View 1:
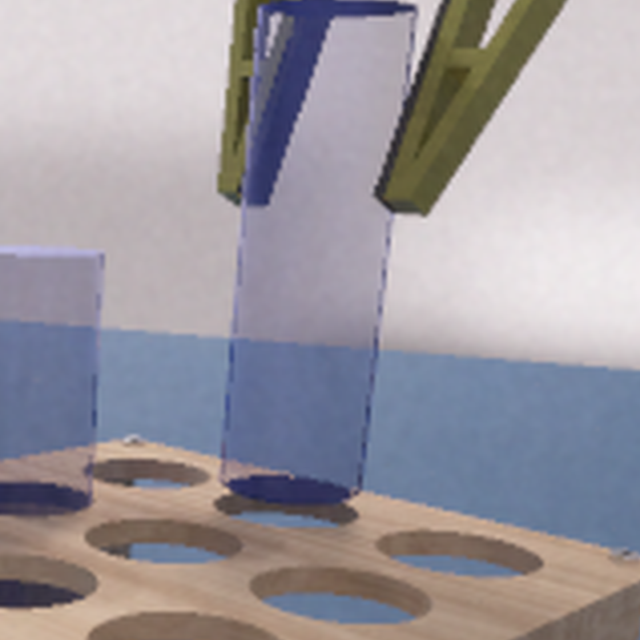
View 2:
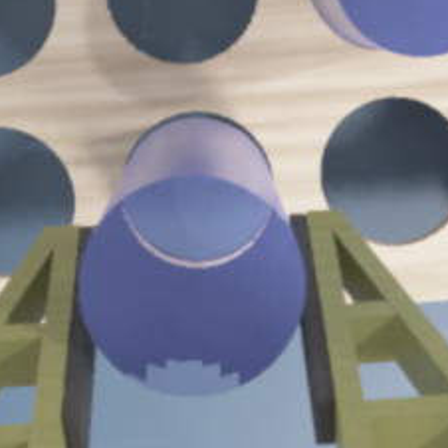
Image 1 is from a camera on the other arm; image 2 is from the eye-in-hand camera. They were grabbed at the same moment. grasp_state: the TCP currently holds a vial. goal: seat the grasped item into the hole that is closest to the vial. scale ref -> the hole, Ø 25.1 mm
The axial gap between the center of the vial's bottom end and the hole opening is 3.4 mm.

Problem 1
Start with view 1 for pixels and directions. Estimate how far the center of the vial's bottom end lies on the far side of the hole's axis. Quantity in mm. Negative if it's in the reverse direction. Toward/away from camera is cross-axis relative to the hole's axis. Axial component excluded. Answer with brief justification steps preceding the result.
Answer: Tip at (289, 489), hole at (285, 508)
Gap along the axis ≈ 3.4 mm
Pushed straight in, it lands at (287, 508)
Its miss has a component of 0.3 px away from the camera
Scale that way ≈ 1.41 px/mm
Offset = 0.3 / 1.41 = 0.2 mm
Answer: 0.2

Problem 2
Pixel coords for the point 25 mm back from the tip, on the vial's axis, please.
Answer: (303, 345)

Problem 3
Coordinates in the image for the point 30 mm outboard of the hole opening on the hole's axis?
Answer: (302, 336)

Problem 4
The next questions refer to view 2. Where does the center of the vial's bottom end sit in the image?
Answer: (197, 192)

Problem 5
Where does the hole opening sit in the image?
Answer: (198, 187)

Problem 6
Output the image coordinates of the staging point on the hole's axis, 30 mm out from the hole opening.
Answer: (196, 214)

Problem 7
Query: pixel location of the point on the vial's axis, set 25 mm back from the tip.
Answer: (196, 215)

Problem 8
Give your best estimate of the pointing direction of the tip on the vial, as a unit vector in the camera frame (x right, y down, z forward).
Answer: [-0.06, -0.15, 0.99]

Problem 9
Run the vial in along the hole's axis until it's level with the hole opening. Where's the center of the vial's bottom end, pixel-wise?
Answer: (197, 189)

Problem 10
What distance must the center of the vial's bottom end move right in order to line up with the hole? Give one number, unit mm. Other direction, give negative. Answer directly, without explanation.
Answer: 0.1
